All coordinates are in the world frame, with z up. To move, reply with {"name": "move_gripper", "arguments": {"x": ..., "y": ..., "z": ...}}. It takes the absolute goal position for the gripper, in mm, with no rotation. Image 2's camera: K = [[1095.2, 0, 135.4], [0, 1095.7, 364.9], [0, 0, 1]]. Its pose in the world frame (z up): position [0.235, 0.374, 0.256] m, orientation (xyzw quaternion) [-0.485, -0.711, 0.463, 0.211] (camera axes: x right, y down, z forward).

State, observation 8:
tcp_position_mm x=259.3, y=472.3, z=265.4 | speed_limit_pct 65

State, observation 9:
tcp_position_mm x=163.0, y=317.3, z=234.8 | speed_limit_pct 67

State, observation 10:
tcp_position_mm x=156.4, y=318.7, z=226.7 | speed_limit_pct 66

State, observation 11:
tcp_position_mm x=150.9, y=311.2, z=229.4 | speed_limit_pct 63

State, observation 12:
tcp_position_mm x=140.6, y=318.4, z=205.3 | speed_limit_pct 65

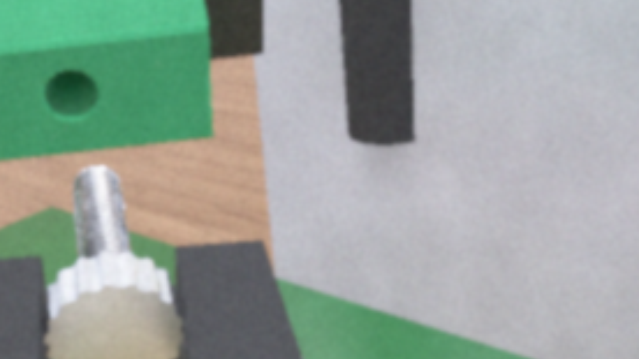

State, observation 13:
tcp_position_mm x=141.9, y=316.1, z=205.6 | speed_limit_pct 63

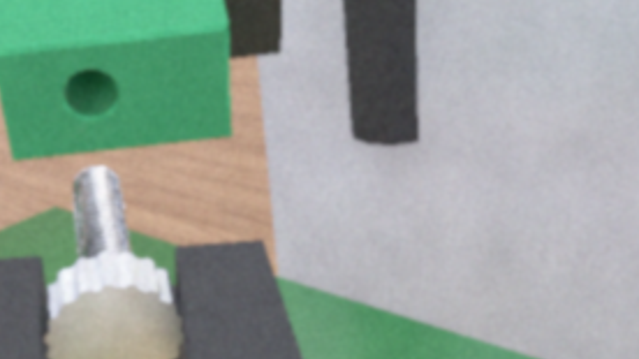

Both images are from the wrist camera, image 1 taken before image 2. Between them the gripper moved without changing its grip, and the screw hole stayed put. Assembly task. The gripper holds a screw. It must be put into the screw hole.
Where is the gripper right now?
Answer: x=141.9, y=316.1, z=205.6

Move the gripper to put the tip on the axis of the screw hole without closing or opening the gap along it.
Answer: {"name": "move_gripper", "arguments": {"x": 141.4, "y": 315.4, "z": 203.2}}

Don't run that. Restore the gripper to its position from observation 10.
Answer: {"name": "move_gripper", "arguments": {"x": 156.4, "y": 318.7, "z": 226.7}}
